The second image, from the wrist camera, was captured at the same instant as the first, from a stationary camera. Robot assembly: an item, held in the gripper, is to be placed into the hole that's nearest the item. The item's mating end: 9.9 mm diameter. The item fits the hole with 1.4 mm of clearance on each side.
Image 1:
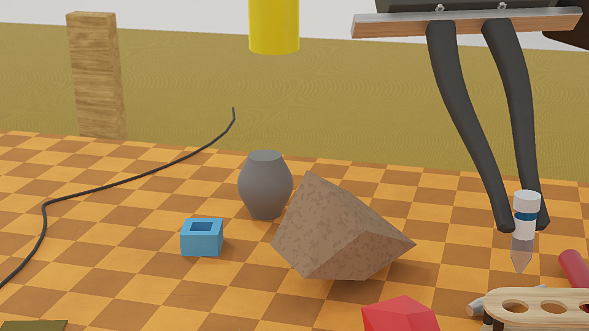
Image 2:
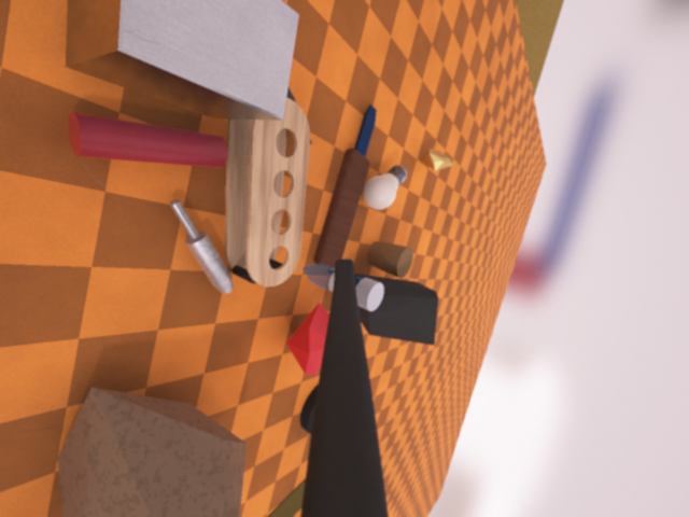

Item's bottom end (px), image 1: (519, 272)
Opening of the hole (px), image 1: (515, 305)
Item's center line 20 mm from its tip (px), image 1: (523, 234)
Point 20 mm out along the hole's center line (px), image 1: (519, 269)
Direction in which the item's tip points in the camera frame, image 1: [0.01, 0.93, 0.37]
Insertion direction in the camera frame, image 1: [0.01, 0.93, 0.37]
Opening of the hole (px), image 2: (279, 258)
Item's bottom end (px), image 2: (304, 268)
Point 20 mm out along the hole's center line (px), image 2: (307, 269)
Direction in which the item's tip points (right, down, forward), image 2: [-0.77, -0.26, 0.58]
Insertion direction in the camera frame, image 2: [-0.77, -0.26, 0.57]
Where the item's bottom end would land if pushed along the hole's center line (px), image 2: (279, 258)
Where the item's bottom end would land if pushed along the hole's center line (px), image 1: (515, 305)
